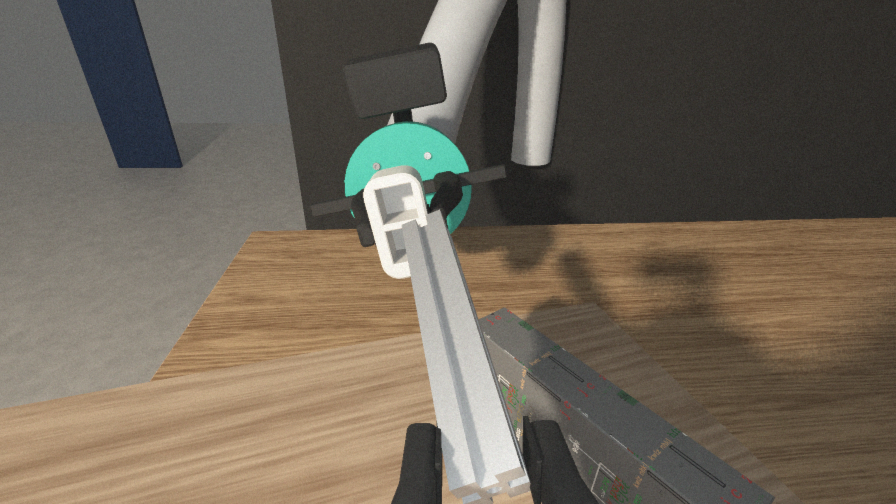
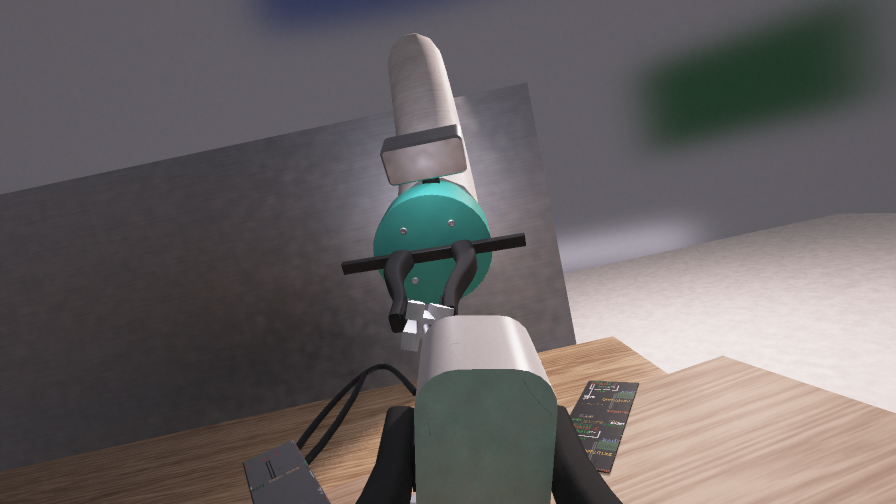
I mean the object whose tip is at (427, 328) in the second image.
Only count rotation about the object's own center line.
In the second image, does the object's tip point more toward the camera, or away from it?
toward
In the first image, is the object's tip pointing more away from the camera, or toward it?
away
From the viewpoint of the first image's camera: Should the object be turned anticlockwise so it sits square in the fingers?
no
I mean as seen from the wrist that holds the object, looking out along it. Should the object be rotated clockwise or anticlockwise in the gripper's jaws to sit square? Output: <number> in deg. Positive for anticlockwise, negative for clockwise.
-17.6
